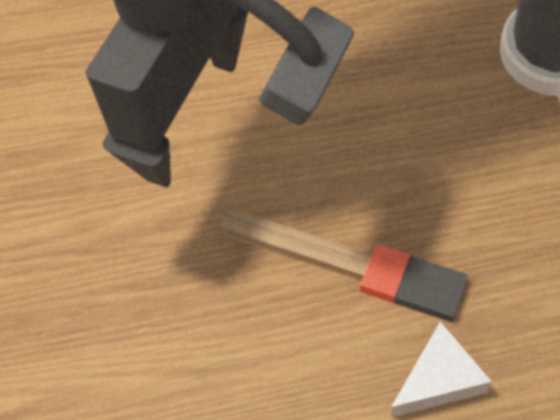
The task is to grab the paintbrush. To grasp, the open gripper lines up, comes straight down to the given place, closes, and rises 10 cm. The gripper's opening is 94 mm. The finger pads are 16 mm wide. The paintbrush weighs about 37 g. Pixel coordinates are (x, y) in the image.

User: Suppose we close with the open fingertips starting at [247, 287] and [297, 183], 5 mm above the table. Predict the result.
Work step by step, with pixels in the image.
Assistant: Way in: clear.
The fingers overlap it by 7 mm from their tips.
Width at the pads: 17 mm
Once gripped, the pads press on it head-on.
Weight: about 37 g
Center of mass: [358, 264], 69 mm horizontally from the middle of where it's gripped
The pads can hold that.
Answer: It's held firmly, and lifts cleanly.
